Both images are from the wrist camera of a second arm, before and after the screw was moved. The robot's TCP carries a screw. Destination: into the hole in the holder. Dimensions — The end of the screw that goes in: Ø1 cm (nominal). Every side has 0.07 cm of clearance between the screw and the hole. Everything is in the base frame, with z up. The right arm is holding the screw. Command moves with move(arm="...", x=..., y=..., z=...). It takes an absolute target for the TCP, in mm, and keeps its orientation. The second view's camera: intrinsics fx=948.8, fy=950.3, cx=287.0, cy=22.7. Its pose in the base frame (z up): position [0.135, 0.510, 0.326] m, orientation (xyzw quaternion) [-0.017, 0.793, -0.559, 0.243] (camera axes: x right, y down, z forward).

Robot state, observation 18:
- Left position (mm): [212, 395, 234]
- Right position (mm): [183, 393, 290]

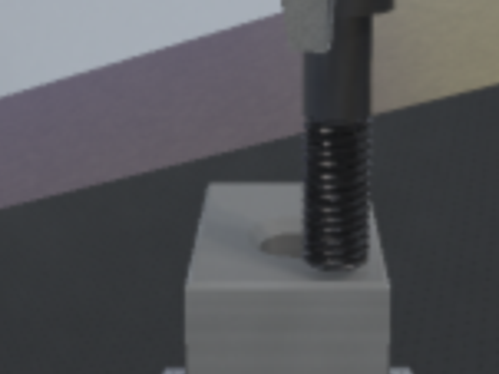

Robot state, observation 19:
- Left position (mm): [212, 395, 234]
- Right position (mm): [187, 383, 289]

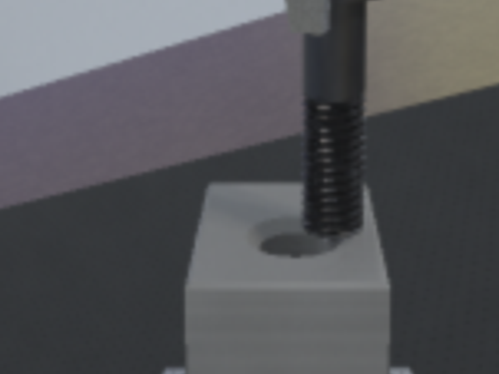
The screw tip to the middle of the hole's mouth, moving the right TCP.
move(arm="right", x=193, y=385, z=290)

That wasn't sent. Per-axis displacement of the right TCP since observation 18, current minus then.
[4, -10, -1]

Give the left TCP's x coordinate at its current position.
212
